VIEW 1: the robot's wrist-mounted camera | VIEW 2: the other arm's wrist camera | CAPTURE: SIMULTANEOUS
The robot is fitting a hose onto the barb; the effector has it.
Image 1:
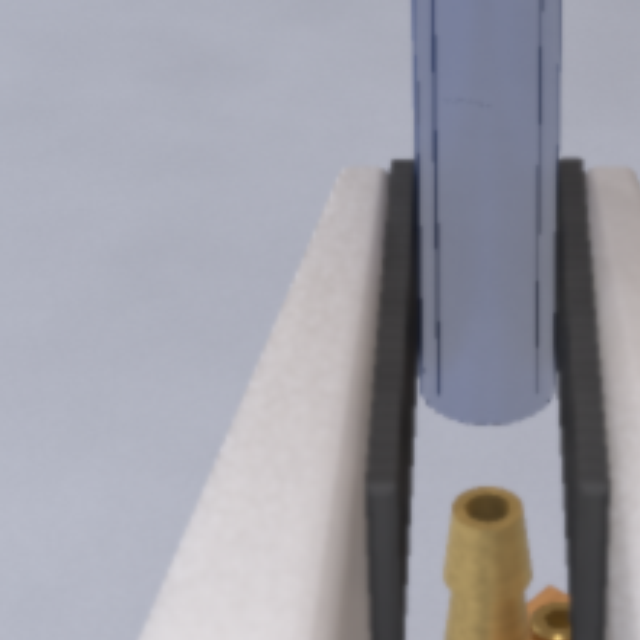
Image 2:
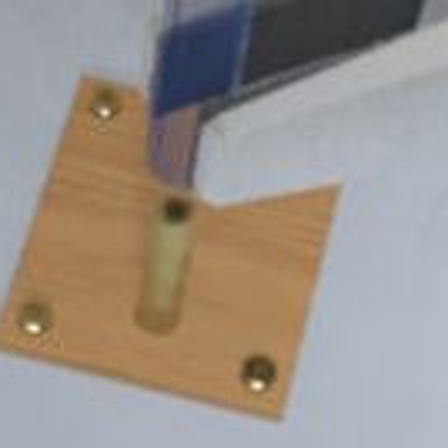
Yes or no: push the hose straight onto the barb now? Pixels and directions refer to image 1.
Yes. It's lined up and straight, so push it straight on.
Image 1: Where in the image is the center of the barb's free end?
[487, 507]
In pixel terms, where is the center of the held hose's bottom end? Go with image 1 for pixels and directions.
[487, 388]
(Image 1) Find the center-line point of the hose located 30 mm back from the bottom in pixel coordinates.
[486, 54]
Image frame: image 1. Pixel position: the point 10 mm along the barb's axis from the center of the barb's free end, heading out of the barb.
[487, 410]
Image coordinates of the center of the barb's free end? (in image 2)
[175, 208]
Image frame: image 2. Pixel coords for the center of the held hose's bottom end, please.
[183, 158]
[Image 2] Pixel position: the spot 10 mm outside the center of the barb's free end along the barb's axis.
[181, 168]
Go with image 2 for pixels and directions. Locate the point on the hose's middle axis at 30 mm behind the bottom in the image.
[206, 16]
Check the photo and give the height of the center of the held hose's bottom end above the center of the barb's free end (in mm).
12.1 mm
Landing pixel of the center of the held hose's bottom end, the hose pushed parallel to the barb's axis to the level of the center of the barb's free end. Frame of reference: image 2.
[175, 208]
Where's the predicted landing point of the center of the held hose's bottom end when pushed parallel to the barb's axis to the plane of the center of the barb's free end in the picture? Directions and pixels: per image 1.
[487, 507]
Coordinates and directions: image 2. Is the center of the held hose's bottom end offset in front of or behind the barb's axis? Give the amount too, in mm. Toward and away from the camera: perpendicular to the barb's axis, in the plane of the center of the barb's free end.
0.0 mm
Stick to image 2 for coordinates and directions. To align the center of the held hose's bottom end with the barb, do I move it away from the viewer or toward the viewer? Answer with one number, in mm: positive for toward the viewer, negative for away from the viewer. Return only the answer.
0.0
